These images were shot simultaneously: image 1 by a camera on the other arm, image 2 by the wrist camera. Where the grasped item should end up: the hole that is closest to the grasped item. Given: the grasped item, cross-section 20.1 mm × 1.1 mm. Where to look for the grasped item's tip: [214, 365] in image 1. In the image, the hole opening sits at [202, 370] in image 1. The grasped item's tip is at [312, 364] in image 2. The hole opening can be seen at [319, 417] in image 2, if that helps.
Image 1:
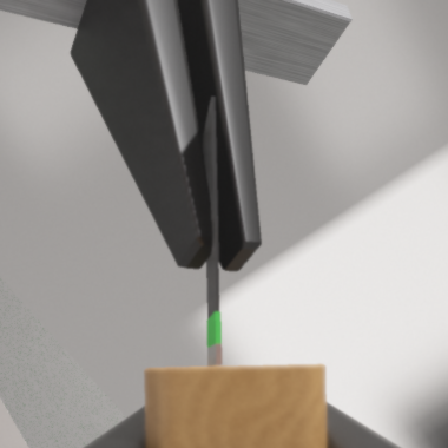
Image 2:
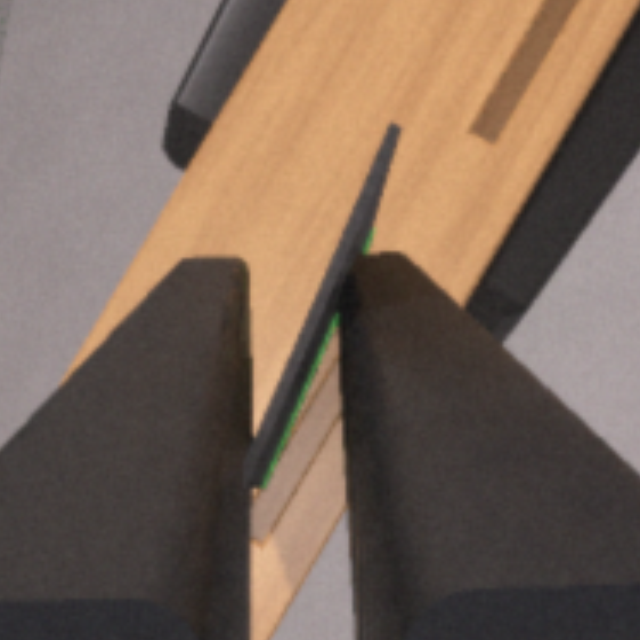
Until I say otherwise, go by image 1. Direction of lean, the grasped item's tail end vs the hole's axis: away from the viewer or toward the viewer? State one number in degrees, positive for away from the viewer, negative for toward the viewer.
0

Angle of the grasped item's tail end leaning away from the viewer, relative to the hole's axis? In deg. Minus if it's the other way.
0

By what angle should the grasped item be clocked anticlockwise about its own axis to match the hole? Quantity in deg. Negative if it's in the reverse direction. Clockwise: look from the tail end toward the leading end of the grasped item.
-7

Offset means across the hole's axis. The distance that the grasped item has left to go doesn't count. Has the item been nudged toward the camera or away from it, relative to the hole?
Toward it

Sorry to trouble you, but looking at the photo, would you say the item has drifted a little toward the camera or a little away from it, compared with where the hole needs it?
toward

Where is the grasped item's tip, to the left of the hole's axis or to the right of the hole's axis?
right

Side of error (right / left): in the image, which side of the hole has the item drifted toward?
Right

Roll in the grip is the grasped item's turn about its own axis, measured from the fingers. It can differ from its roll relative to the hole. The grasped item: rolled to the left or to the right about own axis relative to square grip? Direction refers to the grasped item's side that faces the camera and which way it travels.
left
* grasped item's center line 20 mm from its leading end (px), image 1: [212, 266]
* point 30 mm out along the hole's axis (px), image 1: [199, 224]
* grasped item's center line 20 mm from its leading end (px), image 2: [314, 345]
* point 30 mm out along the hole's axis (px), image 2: [324, 400]
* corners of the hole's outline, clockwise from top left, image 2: [377, 291], [400, 305], [261, 544], [237, 530]
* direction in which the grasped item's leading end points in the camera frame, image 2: [0.00, 0.07, 1.00]
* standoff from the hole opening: 1 mm
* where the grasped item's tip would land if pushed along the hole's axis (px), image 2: [312, 365]
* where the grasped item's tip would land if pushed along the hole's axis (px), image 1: [214, 369]
